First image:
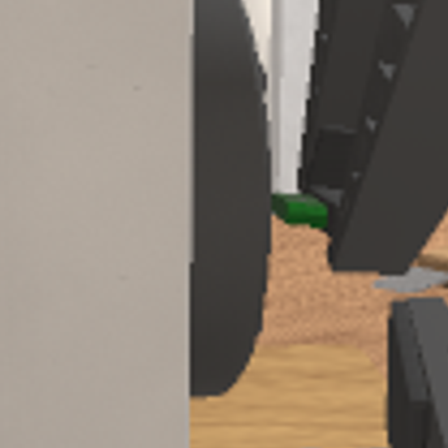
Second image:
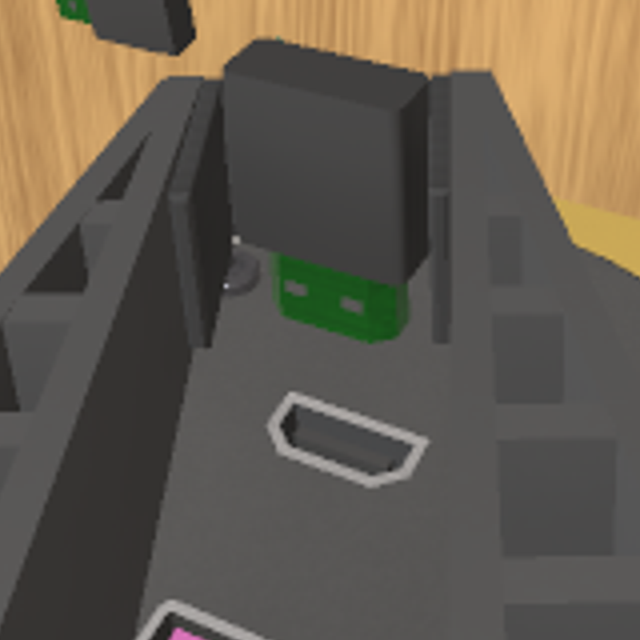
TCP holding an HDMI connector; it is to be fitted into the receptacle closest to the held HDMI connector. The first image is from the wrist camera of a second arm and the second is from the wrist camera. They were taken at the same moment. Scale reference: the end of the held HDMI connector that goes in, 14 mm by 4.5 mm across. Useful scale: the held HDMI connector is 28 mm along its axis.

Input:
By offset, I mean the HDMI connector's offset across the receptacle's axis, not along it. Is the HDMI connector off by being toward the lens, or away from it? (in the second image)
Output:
Away from the lens, 2 mm.

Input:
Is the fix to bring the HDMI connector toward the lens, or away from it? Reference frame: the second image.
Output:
Toward the lens, 2 mm.

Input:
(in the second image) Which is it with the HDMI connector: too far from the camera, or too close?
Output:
Too far from the camera, 2 mm.

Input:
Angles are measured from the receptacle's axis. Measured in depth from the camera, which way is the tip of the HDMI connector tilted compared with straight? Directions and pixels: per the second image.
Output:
Toward the camera

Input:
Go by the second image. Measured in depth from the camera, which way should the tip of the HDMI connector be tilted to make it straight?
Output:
Away from the camera

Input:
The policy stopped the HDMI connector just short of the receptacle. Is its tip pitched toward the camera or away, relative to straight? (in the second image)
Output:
Its tip is pitched toward the camera.

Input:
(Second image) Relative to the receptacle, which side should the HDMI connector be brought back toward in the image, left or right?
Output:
Left

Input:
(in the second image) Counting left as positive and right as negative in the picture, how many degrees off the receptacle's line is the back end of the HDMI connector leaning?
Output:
-4.9°

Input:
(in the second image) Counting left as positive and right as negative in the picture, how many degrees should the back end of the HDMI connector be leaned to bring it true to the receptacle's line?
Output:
4.9°
